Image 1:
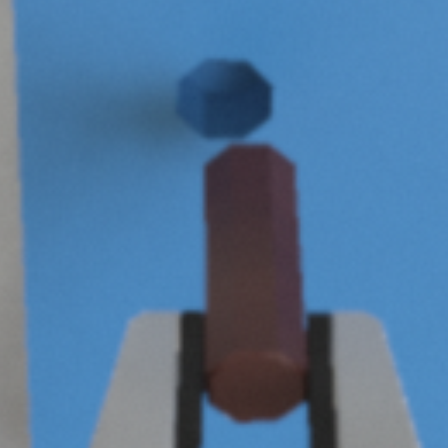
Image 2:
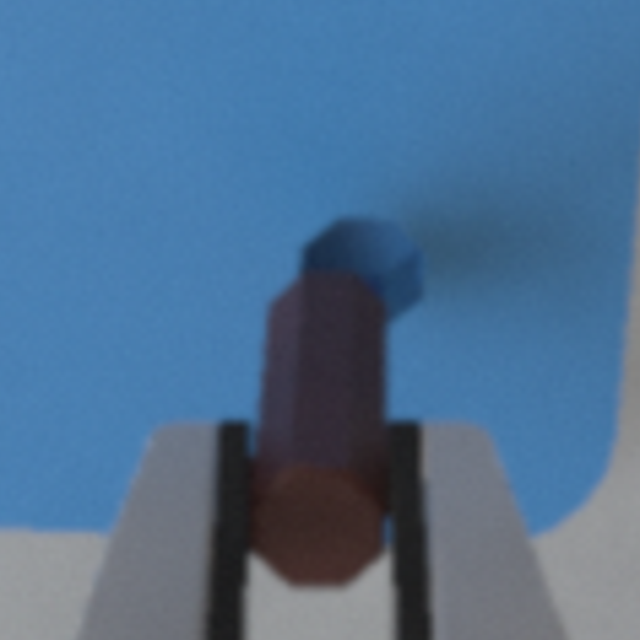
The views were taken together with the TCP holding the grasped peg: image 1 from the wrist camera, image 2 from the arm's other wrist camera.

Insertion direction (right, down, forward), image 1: [-0.02, -0.67, 0.74]
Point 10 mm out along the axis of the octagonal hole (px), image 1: (222,164)
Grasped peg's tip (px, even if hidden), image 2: (328,323)
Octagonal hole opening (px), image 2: (361,274)
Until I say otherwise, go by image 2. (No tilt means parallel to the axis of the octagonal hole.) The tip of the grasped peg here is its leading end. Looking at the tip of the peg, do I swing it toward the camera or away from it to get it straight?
Toward
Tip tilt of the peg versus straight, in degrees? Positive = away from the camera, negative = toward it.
+3°
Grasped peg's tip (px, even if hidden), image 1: (249,176)
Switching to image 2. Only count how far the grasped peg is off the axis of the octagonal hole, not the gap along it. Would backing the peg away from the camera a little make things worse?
No
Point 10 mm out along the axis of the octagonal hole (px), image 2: (363,347)
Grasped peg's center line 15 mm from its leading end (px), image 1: (253,292)
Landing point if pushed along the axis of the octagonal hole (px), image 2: (328,254)
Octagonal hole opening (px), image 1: (224,100)
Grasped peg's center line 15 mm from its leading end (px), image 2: (322,434)
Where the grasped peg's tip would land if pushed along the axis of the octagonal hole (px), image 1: (250,114)
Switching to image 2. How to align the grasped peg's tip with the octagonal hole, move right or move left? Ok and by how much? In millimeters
2.3 mm right
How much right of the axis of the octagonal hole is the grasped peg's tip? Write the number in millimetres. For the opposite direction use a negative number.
-2.3
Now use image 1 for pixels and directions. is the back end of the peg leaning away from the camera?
yes
